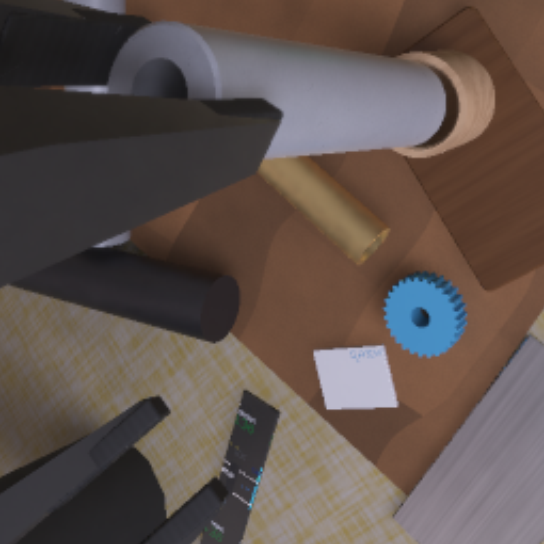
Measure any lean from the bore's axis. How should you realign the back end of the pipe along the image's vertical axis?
Tilt it down
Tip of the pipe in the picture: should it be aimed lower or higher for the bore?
higher
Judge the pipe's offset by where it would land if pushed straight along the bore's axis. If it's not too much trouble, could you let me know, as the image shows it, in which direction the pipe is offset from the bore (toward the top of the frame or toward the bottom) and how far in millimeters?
Toward the top of the frame, 1.3 mm
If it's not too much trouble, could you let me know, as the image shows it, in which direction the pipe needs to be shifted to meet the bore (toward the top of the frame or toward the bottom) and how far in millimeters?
Toward the bottom of the frame, 1.3 mm
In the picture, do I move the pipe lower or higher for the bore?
Move it lower in the picture.
